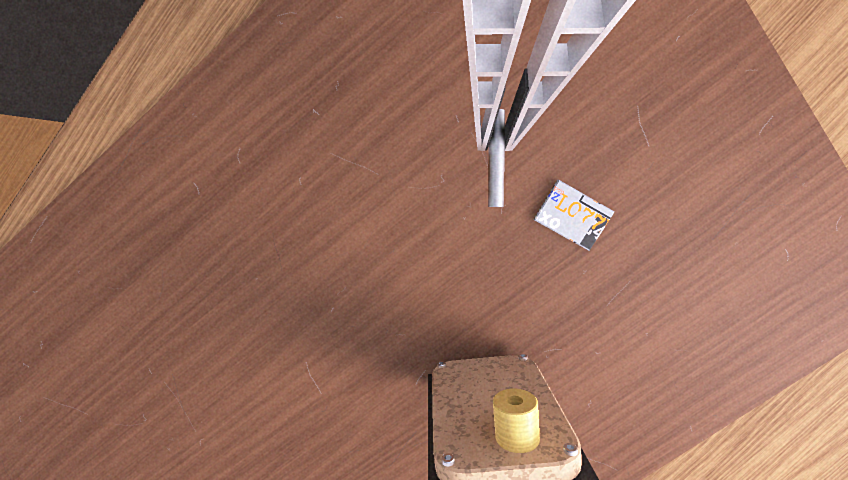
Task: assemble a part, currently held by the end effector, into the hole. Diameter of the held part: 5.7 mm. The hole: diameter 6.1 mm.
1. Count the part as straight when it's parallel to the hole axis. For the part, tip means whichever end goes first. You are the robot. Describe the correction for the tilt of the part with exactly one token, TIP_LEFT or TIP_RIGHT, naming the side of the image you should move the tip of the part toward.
TIP_RIGHT

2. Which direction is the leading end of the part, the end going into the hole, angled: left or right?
left

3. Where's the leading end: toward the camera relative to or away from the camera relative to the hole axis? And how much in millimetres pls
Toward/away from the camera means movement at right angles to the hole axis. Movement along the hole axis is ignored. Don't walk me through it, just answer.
Away, 6.4 mm

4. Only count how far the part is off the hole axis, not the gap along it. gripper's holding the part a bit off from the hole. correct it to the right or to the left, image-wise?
to the right

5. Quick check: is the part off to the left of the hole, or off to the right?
It's off to the left.

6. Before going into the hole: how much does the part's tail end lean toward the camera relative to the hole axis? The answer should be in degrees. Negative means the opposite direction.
-7.7

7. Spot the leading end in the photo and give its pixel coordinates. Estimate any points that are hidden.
[495, 206]

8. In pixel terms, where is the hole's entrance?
[514, 400]

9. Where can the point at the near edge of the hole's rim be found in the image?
[515, 405]

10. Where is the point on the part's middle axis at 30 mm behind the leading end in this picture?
[496, 123]

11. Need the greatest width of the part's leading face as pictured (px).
16 px

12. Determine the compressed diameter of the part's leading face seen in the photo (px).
0 px

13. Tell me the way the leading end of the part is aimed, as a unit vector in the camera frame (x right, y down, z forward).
[0.00, 1.00, 0.06]

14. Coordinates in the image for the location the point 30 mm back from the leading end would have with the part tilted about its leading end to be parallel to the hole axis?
[489, 121]

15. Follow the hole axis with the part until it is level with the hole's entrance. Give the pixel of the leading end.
[508, 390]
